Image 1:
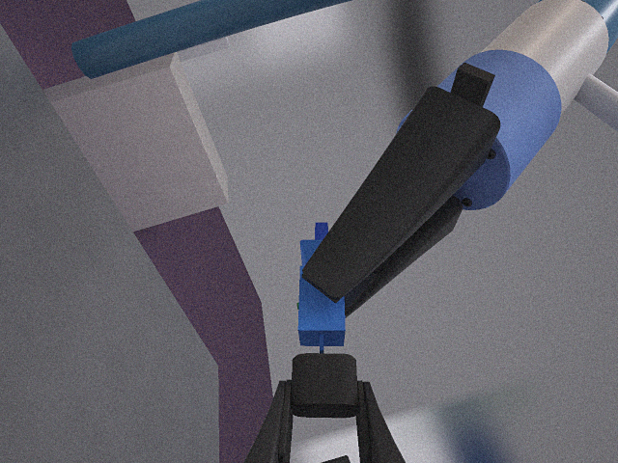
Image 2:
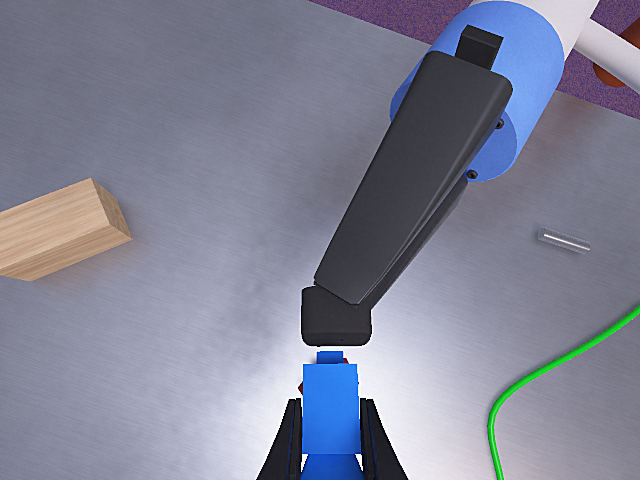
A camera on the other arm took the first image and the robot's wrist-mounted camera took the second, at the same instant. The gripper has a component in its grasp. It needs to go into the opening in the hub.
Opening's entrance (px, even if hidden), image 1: (321, 364)
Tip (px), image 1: (321, 354)
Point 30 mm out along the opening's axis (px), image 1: (321, 288)
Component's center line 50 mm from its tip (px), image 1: (321, 238)
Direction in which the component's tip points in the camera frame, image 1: [-0.02, 0.84, -0.55]
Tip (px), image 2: (329, 351)
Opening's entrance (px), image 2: (329, 340)
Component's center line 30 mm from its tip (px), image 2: (331, 447)
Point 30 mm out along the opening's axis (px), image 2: (331, 434)
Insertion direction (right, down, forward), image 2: [0.00, -0.89, 0.45]
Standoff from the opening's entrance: 3.8 mm
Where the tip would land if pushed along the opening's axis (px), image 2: (329, 340)
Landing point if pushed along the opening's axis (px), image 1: (321, 364)
